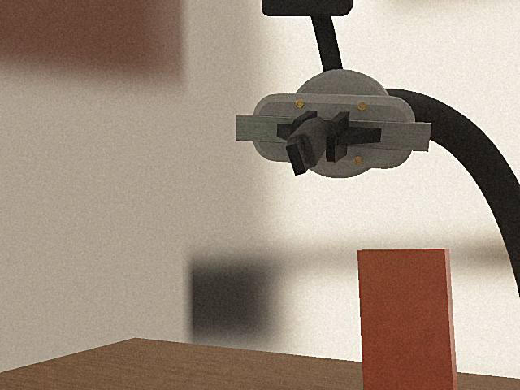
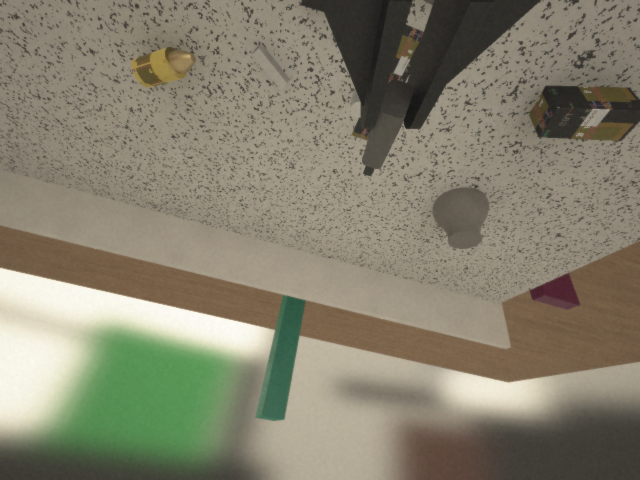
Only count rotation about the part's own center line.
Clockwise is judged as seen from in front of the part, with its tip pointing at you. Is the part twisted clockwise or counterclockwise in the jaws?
counterclockwise
